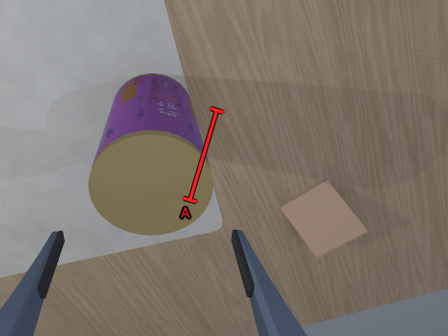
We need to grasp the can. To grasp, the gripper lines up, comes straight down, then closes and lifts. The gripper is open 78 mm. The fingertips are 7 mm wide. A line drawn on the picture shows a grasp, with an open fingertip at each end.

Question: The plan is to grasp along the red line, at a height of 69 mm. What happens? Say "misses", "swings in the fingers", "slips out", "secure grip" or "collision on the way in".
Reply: slips out
